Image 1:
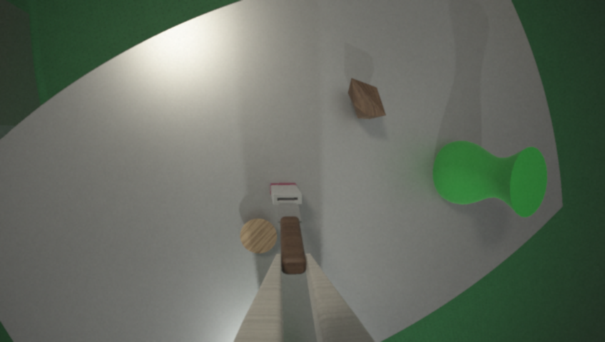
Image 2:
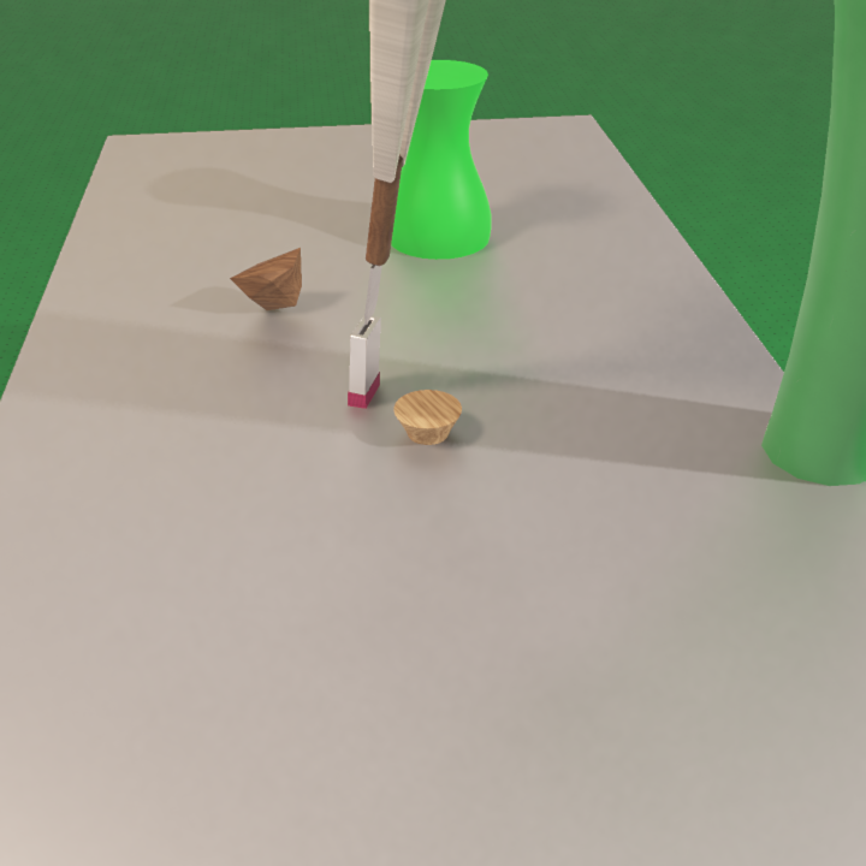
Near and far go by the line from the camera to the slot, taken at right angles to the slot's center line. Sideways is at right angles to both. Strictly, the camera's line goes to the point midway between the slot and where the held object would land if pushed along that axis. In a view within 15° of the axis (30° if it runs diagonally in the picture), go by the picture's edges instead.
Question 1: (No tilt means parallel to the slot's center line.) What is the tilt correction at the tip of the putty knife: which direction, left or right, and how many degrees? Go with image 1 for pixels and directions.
Left, 6.2°
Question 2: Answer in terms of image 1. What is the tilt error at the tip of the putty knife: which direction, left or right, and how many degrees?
Right, 6.2°
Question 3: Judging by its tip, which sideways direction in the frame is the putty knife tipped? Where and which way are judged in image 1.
Right
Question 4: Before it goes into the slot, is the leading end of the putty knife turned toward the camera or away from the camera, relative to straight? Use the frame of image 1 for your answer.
toward
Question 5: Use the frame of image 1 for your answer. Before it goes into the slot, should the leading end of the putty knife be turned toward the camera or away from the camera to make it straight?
away
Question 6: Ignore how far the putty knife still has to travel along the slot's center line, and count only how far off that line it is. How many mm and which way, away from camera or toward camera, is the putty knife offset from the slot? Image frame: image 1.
2 mm away from the camera.
